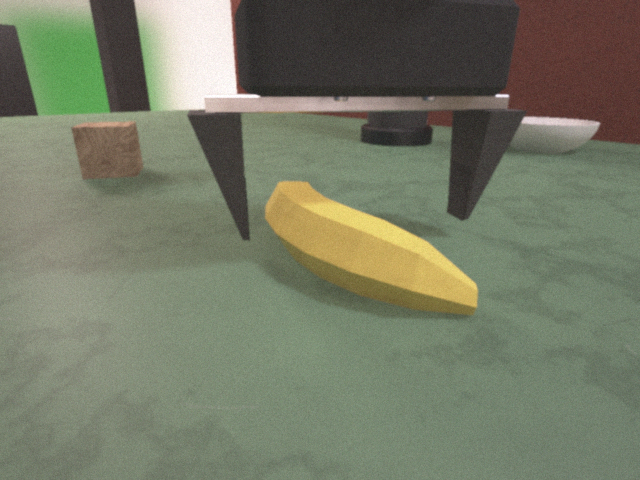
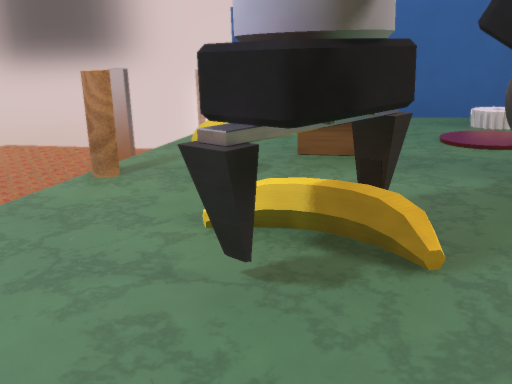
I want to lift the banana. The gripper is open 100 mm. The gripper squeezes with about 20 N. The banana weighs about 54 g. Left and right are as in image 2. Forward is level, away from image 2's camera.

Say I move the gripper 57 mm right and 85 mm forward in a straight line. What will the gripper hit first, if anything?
The banana
